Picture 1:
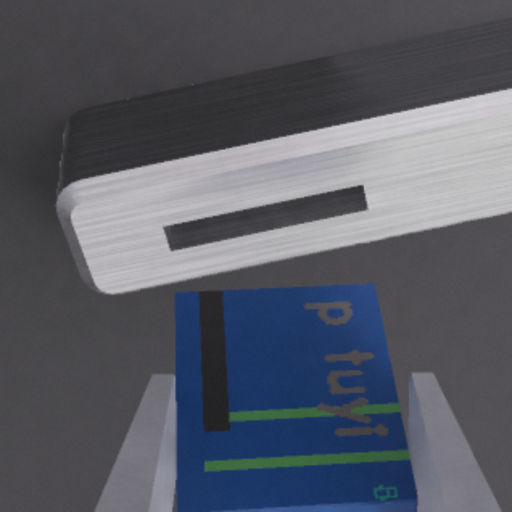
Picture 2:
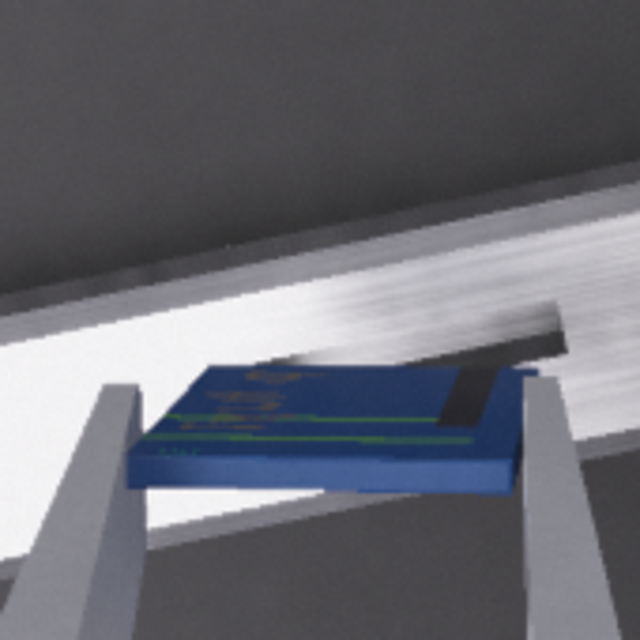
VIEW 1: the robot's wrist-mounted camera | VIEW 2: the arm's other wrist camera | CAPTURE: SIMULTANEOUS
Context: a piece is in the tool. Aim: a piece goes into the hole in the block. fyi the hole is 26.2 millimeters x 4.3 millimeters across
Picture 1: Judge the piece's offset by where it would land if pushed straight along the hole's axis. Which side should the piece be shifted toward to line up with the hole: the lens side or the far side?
the lens side
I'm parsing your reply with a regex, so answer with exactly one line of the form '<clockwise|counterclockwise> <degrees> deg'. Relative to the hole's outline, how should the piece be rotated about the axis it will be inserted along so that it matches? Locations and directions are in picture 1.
counterclockwise 12 deg
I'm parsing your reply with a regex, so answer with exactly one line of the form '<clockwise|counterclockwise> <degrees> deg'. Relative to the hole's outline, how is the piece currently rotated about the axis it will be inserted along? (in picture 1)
clockwise 12 deg
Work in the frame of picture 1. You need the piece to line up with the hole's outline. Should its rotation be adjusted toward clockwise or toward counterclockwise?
It should be adjusted toward counterclockwise.
